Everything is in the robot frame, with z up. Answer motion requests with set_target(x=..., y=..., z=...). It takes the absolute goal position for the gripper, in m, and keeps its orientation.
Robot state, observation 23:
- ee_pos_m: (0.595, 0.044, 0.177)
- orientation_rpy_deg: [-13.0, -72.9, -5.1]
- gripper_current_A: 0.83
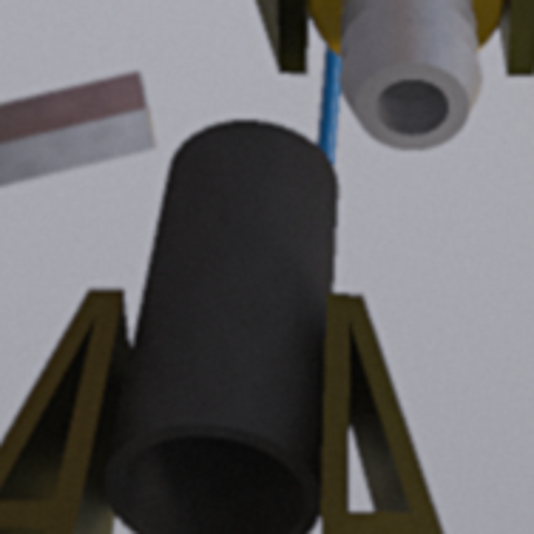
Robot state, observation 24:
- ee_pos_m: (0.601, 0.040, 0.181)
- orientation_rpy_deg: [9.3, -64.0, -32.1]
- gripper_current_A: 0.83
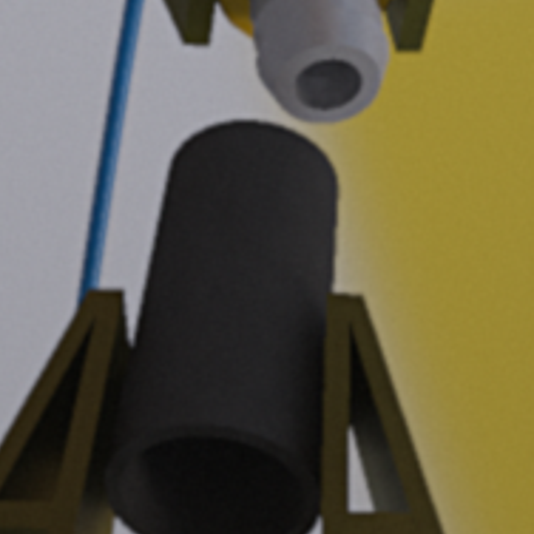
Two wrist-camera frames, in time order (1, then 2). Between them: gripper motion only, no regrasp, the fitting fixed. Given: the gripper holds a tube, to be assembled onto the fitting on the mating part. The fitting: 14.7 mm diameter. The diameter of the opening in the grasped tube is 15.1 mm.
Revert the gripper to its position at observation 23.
set_target(x=0.595, y=0.044, z=0.177)
